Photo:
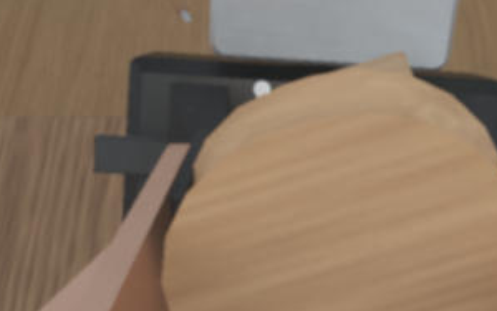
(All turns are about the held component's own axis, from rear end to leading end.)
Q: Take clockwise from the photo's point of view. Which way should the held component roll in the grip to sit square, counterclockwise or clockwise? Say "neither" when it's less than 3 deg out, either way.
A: Clockwise

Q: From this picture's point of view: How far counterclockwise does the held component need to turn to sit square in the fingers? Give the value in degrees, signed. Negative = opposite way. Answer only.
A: -18

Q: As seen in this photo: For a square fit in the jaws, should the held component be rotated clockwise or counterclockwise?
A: Clockwise
